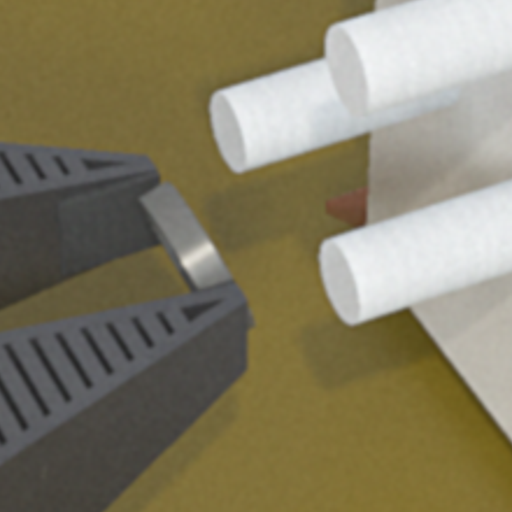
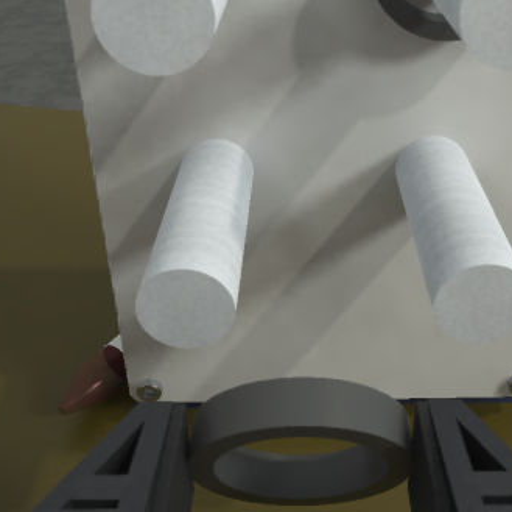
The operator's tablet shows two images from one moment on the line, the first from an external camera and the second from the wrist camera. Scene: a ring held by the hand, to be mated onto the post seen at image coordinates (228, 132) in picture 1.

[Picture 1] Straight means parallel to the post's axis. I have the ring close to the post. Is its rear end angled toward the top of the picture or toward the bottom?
Bottom
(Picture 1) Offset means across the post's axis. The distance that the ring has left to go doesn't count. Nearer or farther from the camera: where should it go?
farther
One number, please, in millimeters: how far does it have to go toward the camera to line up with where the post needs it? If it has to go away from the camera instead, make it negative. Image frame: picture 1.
-5 mm
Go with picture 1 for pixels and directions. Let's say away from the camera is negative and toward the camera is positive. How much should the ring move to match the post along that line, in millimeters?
-5 mm
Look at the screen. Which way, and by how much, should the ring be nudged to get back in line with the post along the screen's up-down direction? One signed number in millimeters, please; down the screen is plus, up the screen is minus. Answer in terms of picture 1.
-20 mm
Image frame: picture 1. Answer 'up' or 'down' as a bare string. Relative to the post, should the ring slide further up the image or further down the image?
up
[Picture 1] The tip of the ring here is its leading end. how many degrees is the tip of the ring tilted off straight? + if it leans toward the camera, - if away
+14°
